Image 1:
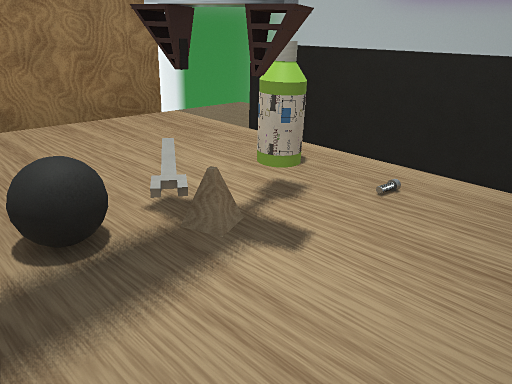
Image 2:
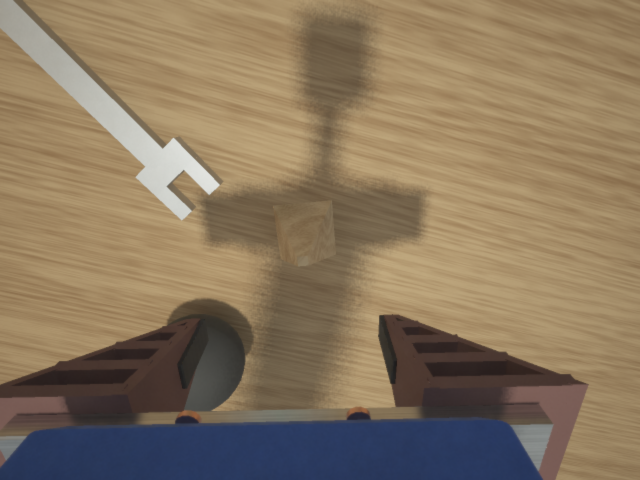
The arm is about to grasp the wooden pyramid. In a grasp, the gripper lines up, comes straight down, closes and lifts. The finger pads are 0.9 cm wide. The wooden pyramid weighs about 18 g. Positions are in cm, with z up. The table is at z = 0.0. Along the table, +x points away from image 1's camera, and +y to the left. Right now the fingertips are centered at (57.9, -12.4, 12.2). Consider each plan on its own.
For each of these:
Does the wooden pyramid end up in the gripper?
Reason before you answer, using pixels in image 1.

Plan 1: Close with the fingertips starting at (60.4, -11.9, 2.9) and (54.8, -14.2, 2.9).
Open fingertips: (214, 176) and (238, 202)
Their height above the table: 2.9 cm
Way in: clear.
The fingers overlap it by 1.3 cm from their tips.
They meet a corner or a slope.
That's too steep for friction to hold.
Answer: No.

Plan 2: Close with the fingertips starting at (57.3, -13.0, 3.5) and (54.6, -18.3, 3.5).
Open fingertips: (224, 183) and (291, 198)
Their height above the table: 3.5 cm
Way in: a finger hits the wooden pyramid at (216, 167).
Answer: No.

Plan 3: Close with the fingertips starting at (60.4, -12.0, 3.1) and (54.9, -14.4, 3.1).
Open fingertips: (216, 174) and (240, 199)
Their height above the table: 3.1 cm
Way in: clear.
The fingers overlap it by 0.8 cm from their tips.
They meet a corner or a slope.
That's too steep for friction to hold.
Answer: No.

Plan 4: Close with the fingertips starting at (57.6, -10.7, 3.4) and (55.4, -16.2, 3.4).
Open fingertips: (196, 181) and (263, 194)
Their height above the table: 3.4 cm
Way in: clear.
The fingers overlap it by 1.5 cm from their tips.
Width at the pads: 1.5 cm
Once gripped, the pads press on it about 20° from head-on.
Weight: about 18 g
Center of mass: (212, 206), 0.0 cm horizontally from the middle of where it's gripped
The pads can hold that.
Answer: Yes.

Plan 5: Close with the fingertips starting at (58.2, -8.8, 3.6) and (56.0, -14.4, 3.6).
Open fingertips: (175, 176) and (240, 188)
Their height above the table: 3.6 cm
Way in: clear.
The fingers overlap it by 1.3 cm from their tips.
Width at the pads: 1.4 cm
Once gripped, the pads press on it about 20° from head-on.
Weight: about 18 g
Center of mass: (212, 206), 0.2 cm horizontally from the middle of where it's gripped
The pads can hold that.
Answer: Yes.

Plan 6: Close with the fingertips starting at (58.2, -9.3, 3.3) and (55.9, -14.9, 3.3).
Open fingertips: (181, 179) and (247, 191)
Their height above the table: 3.3 cm
Way in: clear.
The fingers overlap it by 1.5 cm from their tips.
Width at the pads: 1.5 cm
Once gripped, the pads press on it about 20° from head-on.
Weight: about 18 g
Center of mass: (212, 206), 0.1 cm horizontally from the middle of where it's gripped
The pads can hold that.
Answer: Yes.
